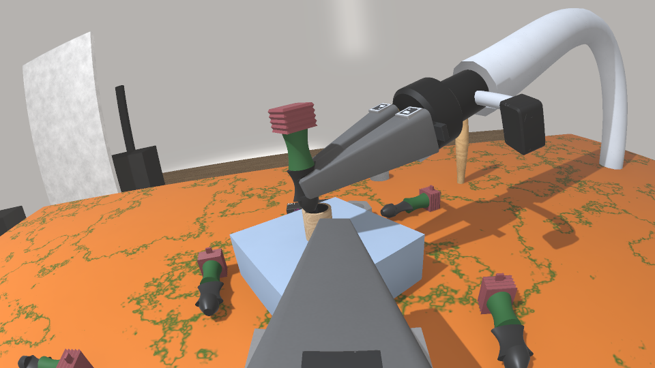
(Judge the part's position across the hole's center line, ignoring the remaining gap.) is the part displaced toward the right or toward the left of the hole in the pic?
toward the left
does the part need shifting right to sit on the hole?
yes
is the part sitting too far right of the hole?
no
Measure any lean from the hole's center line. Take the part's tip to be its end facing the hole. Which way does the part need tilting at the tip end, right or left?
Left
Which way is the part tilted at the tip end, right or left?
Right
